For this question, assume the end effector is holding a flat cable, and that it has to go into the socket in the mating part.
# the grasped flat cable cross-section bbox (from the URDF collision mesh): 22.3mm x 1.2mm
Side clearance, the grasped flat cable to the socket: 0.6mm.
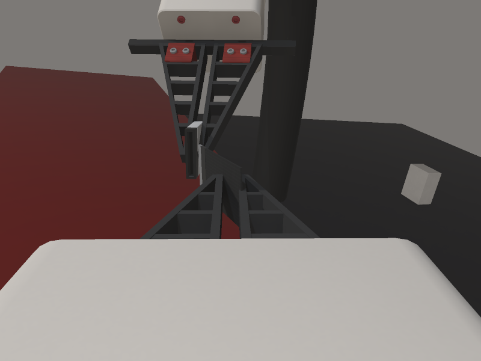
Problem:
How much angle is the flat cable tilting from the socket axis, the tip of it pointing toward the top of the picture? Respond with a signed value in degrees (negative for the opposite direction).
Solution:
-3
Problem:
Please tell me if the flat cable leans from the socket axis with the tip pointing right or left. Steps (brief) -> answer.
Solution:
Tip at (200, 168)
30 mm back along its center line: (222, 184)
If it were straight, that would be at (186, 189)
The difference has a component of 34.4 px right
At about 2.53 px/mm, that's 34.4 / 2.53 = 13.6 mm
Its back end leans asin(13.6 / 30) = 27° that way, so its tip points left
Answer: left
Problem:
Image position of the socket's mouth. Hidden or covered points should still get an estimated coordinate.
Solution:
(190, 154)
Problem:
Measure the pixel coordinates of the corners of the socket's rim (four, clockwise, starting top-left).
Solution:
(187, 132), (192, 132), (193, 176), (188, 175)
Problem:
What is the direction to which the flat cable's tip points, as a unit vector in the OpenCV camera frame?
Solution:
[-0.37, -0.23, 0.90]
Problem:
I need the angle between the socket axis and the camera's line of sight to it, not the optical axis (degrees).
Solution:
19 degrees
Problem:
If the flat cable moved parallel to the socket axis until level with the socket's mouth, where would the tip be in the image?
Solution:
(210, 154)
